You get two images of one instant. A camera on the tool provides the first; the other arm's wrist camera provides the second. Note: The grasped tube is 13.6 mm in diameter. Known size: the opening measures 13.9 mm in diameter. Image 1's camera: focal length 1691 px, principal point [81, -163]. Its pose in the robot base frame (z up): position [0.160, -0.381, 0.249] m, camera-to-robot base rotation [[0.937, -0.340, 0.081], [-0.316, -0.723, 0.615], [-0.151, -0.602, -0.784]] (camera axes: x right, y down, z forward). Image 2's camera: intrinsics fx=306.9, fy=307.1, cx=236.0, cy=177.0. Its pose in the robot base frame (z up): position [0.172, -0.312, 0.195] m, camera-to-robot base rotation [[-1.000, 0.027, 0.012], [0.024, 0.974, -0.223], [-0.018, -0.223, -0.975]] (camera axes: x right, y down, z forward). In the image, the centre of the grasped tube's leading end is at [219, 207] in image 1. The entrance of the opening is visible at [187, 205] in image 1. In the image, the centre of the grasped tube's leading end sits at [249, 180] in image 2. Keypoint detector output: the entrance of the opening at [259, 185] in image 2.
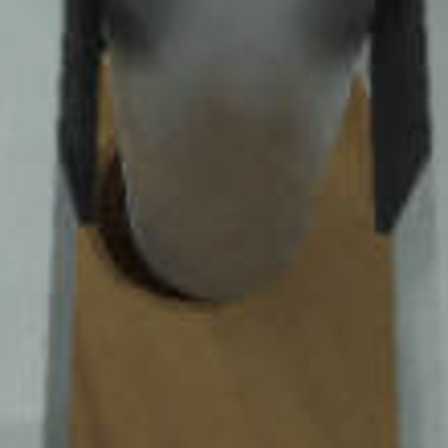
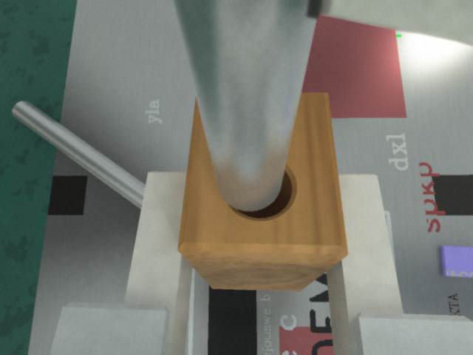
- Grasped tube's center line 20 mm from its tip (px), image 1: [224, 135]
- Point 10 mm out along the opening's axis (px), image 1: [187, 173]
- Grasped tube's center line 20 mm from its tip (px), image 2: [248, 125]
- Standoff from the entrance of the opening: 0 mm
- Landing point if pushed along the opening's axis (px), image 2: [249, 181]
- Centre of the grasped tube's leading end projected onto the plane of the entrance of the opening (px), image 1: [219, 208]

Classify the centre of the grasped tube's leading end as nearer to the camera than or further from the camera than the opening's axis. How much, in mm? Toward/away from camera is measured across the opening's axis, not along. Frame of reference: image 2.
1 mm further

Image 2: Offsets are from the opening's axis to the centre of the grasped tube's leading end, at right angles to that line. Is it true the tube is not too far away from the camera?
No

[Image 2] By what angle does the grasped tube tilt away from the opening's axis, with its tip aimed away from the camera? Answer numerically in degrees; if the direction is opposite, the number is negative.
0
